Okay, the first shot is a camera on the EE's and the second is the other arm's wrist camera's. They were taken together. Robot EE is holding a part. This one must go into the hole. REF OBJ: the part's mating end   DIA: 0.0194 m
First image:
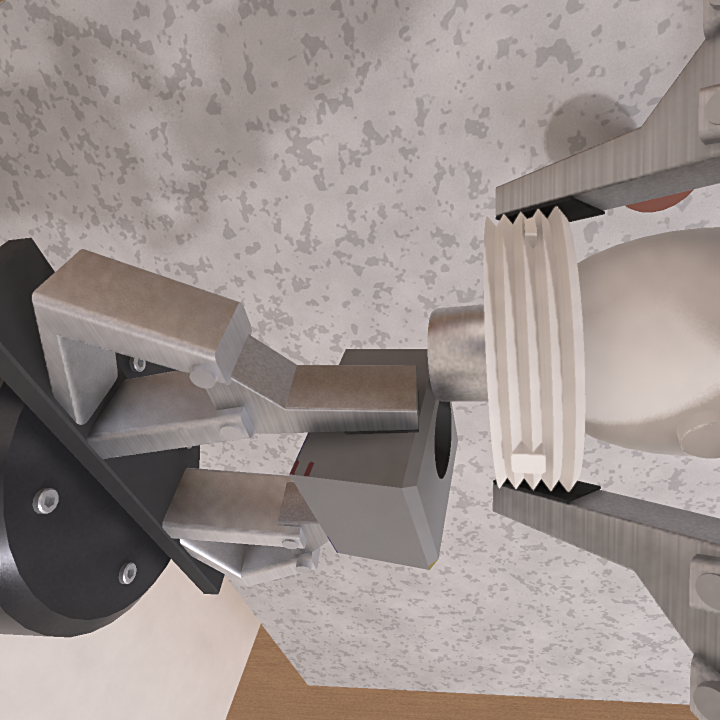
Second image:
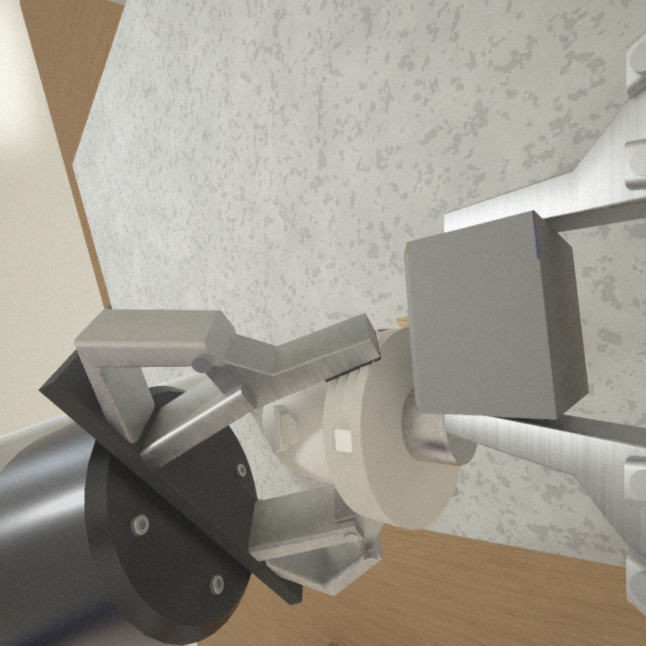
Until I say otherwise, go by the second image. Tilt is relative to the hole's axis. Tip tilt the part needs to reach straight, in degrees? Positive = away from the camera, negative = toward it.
+4°
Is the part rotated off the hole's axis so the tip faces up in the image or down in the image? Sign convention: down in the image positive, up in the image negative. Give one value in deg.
-1
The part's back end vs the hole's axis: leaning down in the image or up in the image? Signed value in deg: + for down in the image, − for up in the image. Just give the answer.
1
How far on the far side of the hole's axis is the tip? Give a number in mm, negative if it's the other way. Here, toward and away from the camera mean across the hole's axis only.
5
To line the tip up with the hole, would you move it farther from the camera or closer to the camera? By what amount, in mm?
5 mm closer
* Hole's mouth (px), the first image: [443, 435]
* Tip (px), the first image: [436, 355]
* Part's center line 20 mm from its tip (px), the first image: [539, 350]
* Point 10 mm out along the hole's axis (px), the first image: [487, 438]
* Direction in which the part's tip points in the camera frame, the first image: [-0.94, 0.04, 0.34]
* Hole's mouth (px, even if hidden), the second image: [452, 336]
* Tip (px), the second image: [463, 425]
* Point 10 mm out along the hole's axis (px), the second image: [415, 339]
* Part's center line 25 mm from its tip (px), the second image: [380, 420]
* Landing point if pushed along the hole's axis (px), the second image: [466, 425]
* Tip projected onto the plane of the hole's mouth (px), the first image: [432, 355]
